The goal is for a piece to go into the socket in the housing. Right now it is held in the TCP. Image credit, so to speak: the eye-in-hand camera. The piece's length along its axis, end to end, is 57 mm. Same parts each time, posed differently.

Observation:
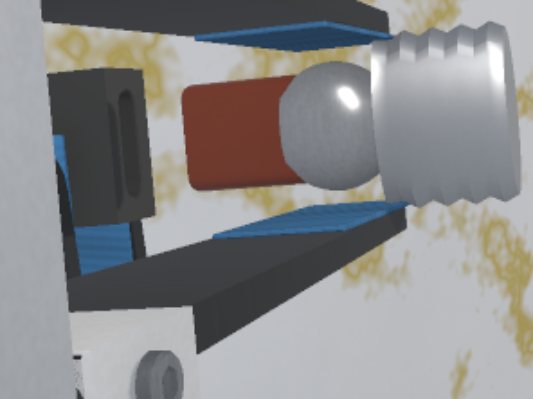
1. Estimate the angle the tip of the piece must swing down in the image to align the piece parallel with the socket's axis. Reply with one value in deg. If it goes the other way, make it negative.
0
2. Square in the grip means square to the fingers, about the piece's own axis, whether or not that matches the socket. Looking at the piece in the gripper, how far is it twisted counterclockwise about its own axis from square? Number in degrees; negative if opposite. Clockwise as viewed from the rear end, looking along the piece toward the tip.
0
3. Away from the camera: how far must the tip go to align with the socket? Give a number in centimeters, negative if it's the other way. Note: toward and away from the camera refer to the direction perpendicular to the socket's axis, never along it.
0.0
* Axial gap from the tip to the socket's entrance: 1.2 cm

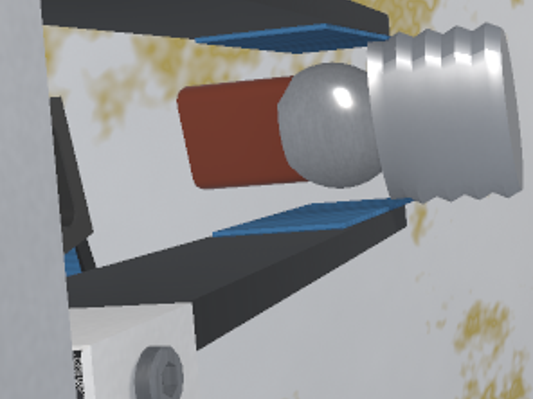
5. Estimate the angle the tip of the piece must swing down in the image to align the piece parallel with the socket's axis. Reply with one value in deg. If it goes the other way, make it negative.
0
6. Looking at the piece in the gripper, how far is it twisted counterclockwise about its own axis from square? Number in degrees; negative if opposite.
+15
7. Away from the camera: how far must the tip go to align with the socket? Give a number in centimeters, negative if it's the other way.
+0.2
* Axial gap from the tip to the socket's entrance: 2.7 cm

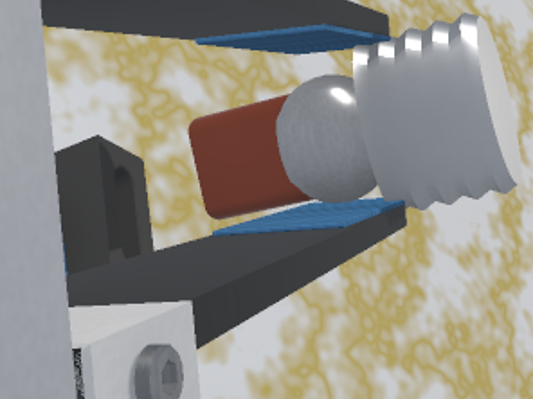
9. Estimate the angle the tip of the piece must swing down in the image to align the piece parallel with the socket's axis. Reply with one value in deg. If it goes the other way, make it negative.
+7
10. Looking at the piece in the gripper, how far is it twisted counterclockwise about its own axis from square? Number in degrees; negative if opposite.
+2
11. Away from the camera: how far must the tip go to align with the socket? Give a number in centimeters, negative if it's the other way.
-0.7
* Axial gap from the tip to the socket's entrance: 1.3 cm

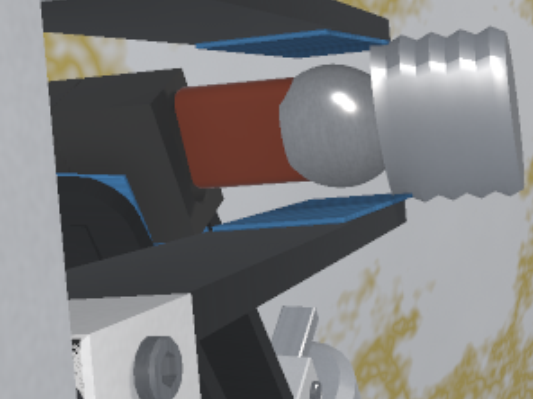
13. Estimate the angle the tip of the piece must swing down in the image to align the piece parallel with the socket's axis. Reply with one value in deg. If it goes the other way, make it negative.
0
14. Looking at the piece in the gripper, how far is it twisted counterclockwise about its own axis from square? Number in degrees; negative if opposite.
+21
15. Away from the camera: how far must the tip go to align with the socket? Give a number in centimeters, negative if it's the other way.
+0.1
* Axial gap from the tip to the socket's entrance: 0.1 cm

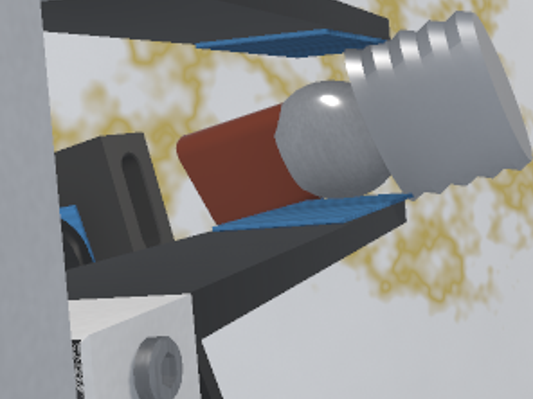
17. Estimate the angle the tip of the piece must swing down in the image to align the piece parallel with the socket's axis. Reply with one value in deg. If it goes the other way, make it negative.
+1
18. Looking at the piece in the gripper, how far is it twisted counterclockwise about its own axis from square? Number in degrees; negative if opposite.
+27
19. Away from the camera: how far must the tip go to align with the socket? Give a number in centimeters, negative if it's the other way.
+0.9
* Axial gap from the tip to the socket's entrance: 1.9 cm

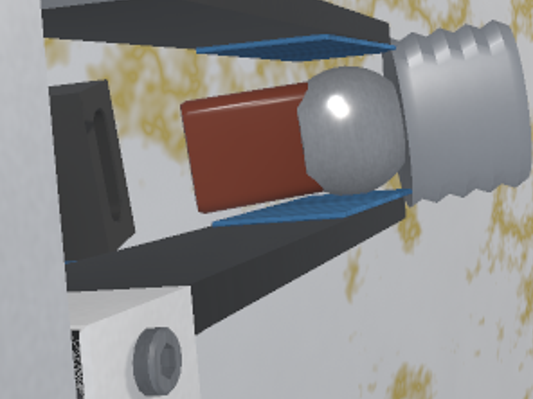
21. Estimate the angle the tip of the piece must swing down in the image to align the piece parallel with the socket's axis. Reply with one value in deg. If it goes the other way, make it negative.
-3
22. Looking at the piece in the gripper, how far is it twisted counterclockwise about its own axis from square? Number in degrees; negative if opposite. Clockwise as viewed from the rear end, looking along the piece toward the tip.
+6
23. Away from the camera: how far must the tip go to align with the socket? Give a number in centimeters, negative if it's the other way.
+0.2
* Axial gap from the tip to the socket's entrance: 1.4 cm
